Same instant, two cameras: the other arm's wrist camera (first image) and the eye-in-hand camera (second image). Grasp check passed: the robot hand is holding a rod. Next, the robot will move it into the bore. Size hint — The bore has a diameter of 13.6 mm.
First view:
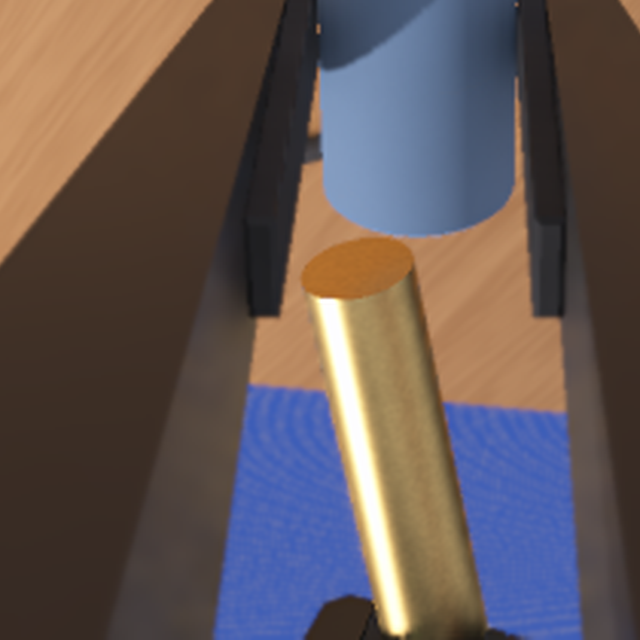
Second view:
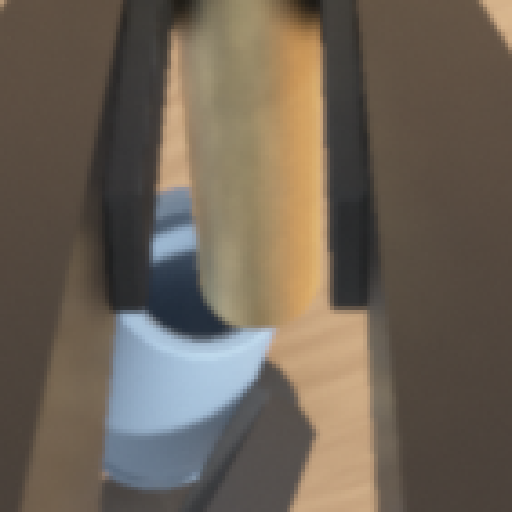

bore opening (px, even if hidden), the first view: [419, 183]
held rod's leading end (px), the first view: [357, 268]
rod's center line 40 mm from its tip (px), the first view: [427, 594]
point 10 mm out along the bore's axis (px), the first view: [419, 269]
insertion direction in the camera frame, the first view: [0.00, -0.91, -0.41]
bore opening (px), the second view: [198, 269]
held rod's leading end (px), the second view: [259, 274]
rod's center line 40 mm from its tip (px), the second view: [248, 53]
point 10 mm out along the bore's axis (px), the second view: [213, 223]
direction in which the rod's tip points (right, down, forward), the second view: [0.03, 0.61, 0.79]
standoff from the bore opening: 8.7 mm
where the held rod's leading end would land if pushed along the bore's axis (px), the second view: [245, 312]
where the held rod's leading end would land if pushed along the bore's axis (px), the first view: [355, 193]
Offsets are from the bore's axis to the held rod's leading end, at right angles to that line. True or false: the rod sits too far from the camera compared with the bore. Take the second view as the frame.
False
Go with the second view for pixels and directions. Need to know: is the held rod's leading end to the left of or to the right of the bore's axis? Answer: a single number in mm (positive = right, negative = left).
5.7
